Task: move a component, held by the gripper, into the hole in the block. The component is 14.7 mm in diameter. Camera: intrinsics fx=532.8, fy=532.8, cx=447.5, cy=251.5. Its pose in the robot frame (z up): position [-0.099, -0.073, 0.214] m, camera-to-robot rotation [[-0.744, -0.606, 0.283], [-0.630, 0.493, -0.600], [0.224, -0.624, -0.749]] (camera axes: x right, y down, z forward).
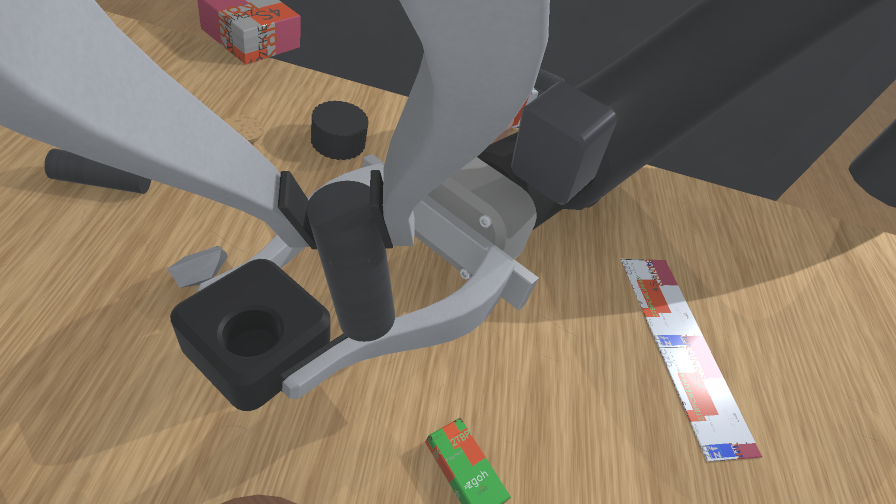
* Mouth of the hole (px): (251, 330)
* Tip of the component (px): (367, 317)
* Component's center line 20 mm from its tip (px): (357, 269)
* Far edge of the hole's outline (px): (252, 307)
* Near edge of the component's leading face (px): (370, 341)
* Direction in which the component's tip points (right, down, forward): [0.01, 0.65, 0.76]
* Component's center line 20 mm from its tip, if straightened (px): (372, 269)
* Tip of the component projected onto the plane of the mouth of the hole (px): (363, 352)

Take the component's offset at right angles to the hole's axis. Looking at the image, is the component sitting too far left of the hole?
No

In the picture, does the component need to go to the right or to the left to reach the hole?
It needs to go to the left.

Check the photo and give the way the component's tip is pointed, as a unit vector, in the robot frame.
[-0.19, -0.13, -0.97]

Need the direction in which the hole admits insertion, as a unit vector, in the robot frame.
[-0.07, 0.00, -1.00]

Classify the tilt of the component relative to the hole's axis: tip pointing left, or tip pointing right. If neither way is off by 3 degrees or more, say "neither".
Right

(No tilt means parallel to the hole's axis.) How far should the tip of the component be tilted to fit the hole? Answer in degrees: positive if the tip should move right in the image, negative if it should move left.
-10°

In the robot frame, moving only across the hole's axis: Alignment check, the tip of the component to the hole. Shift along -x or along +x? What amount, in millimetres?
27 mm +x

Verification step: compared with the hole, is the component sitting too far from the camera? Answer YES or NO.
NO
